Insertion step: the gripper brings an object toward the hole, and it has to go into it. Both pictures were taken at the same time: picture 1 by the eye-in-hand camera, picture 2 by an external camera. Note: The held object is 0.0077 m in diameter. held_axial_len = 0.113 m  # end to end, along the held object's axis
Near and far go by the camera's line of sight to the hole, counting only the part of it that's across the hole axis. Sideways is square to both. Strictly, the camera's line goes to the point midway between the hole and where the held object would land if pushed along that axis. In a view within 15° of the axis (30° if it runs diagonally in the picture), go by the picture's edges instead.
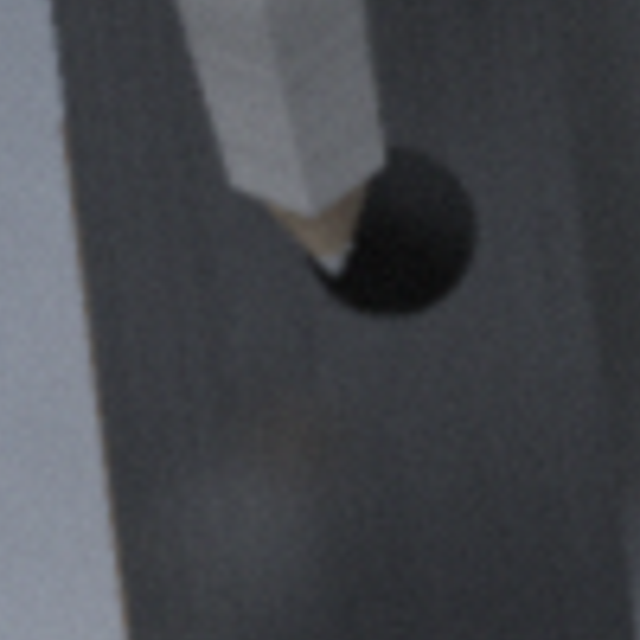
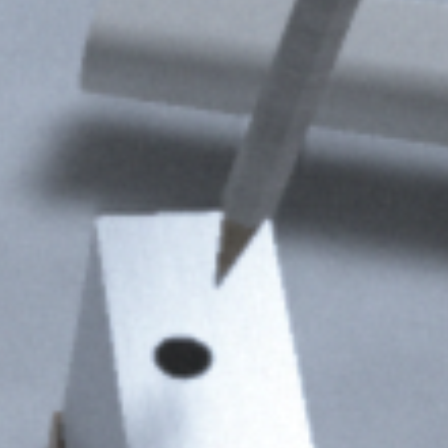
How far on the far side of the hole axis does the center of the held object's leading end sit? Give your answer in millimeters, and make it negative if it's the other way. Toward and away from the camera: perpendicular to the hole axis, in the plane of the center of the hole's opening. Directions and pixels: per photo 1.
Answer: -5

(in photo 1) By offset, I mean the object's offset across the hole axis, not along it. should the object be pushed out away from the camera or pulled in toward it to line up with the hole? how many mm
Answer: pushed out away from the camera, 5 mm

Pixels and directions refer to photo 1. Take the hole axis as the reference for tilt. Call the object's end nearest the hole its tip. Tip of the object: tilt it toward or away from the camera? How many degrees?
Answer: Away, 2.3°

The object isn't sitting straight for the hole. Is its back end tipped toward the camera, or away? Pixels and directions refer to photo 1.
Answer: Away

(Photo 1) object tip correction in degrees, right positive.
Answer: -5.4

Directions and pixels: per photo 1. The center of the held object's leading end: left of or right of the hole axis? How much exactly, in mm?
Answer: Left, 3 mm

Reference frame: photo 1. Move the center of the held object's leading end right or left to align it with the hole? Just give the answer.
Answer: Right
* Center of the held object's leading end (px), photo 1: [334, 264]
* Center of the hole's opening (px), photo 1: [390, 232]
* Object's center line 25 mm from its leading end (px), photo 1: [290, 71]
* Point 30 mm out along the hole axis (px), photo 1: [415, 34]
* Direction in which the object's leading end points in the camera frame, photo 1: [0.18, 0.09, 0.98]
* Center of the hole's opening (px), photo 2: [182, 357]
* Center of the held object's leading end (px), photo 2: [215, 288]
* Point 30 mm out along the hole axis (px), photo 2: [213, 216]
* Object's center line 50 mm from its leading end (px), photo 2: [309, 47]
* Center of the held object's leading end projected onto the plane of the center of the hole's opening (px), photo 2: [204, 336]
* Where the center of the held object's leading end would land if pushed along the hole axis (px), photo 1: [330, 320]
